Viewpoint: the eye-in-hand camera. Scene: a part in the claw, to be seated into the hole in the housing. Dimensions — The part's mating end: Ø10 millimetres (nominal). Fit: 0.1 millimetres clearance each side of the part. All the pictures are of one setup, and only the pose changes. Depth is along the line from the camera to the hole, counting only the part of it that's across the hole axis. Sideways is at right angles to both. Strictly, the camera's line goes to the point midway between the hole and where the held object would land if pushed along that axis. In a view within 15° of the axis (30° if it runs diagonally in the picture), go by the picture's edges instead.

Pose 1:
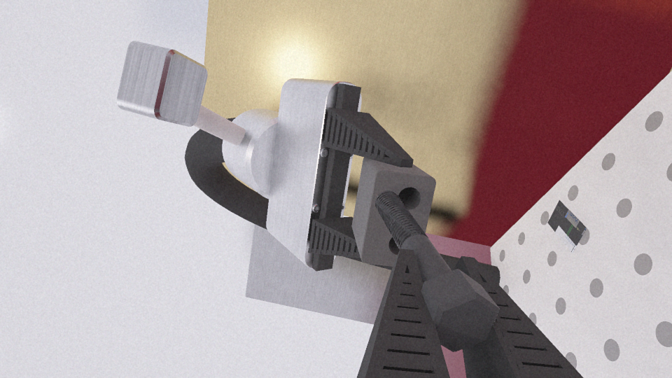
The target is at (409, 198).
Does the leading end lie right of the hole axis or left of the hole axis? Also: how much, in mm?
Left, 12.2 mm
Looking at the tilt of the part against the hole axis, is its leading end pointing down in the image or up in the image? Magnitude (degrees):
Up, 9°
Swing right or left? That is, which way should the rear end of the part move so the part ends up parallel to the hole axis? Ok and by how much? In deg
Left, 5°
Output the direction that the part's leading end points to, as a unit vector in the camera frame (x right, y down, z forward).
[-0.14, -0.39, 0.91]

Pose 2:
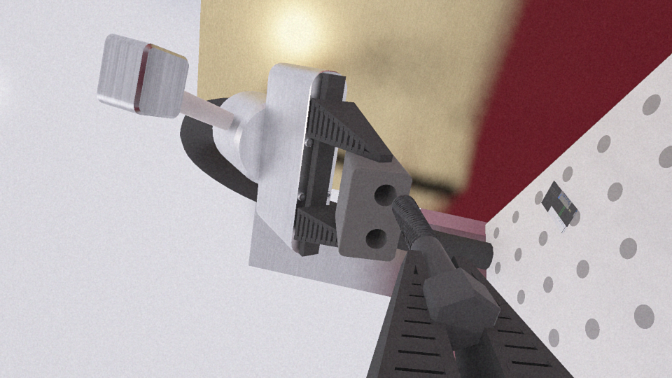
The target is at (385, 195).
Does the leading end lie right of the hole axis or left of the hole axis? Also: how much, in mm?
Right, 4.5 mm
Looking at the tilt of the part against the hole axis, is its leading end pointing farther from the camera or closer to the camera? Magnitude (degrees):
Closer, 2°
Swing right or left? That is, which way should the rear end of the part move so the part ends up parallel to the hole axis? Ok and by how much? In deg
Right, 1°
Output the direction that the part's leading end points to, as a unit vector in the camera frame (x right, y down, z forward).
[-0.03, -0.36, 0.93]

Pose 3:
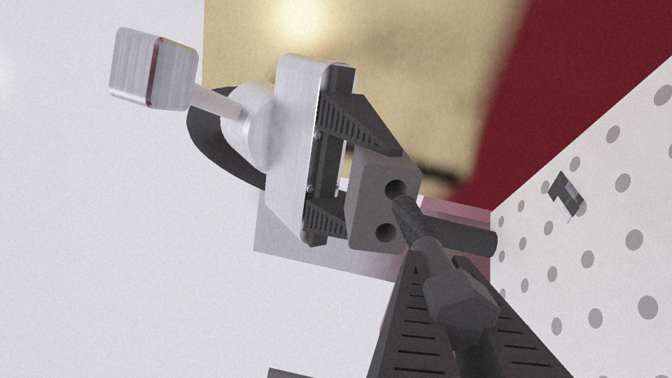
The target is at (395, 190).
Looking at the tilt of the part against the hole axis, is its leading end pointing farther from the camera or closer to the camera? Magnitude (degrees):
0°
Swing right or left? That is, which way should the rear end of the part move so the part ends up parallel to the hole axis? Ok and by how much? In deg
0°
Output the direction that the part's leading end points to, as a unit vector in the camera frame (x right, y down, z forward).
[-0.03, -0.36, 0.93]

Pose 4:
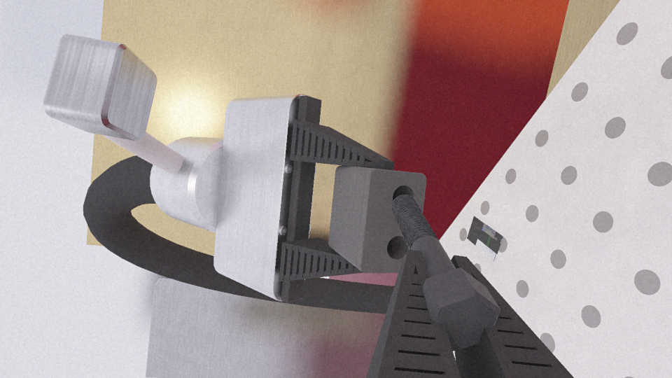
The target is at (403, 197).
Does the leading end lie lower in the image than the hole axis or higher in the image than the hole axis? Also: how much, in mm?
Lower, 3.2 mm
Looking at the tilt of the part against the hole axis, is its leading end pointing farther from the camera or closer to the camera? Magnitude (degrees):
Farther, 13°
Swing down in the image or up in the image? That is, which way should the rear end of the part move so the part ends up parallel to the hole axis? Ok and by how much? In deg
Up, 19°
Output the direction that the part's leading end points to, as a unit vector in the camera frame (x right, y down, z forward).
[-0.03, -0.36, 0.93]

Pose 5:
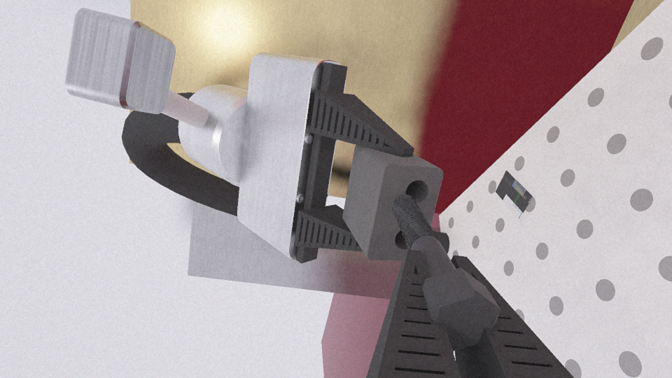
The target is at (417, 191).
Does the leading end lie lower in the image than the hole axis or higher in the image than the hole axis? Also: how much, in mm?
Lower, 7.8 mm
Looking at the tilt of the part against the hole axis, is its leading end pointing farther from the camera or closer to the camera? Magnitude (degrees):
Farther, 7°
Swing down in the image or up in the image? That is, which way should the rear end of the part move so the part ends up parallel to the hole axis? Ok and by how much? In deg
Up, 9°
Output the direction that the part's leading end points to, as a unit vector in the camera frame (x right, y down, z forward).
[-0.03, -0.36, 0.93]

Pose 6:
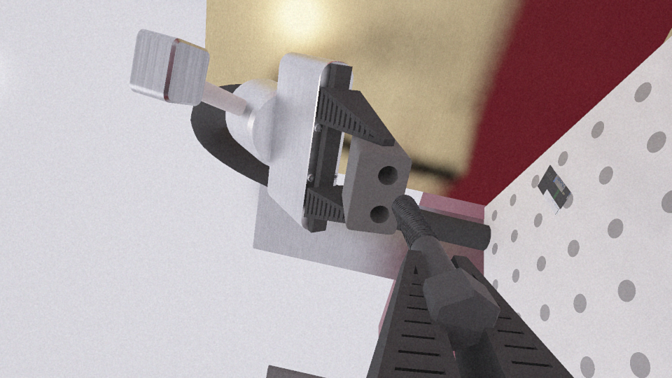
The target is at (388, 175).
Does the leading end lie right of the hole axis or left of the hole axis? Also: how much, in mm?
0.0 mm
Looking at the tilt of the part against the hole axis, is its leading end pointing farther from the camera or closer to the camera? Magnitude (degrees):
0°
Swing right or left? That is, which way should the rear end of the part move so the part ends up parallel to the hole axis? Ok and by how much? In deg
0°
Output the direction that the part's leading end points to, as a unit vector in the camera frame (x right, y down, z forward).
[-0.03, -0.36, 0.93]

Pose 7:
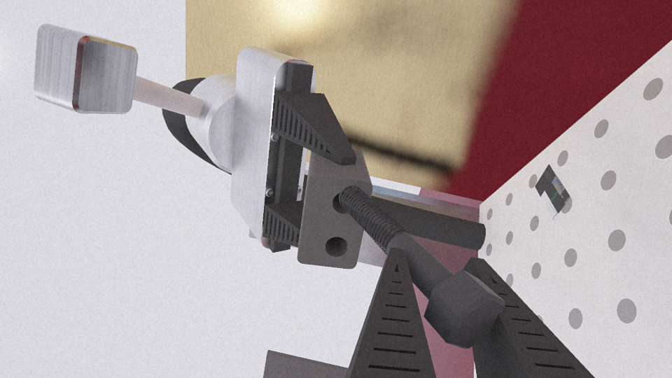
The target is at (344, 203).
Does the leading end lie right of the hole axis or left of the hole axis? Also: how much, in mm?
Right, 2.4 mm
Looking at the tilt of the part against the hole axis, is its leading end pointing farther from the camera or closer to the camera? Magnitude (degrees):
Closer, 8°
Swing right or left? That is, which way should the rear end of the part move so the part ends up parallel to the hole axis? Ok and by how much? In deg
Left, 23°
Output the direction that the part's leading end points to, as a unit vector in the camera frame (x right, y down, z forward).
[-0.42, -0.43, 0.80]

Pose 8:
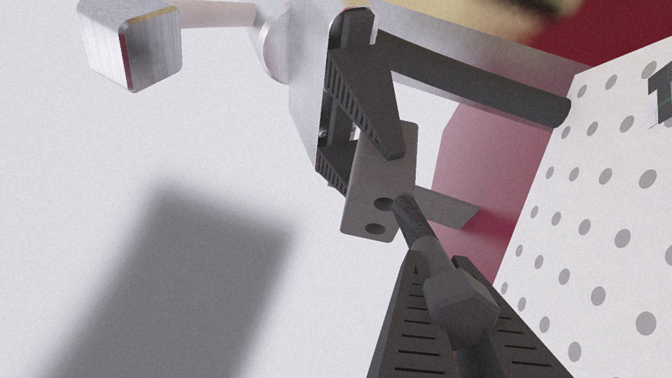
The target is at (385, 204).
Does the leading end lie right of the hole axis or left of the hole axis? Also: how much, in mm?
Right, 7.4 mm
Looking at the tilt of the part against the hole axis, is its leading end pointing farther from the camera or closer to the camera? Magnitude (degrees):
Farther, 32°
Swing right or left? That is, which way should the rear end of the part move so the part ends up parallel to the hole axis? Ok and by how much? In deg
Left, 12°
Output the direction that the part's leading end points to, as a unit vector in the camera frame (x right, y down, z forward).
[-0.03, -0.36, 0.93]
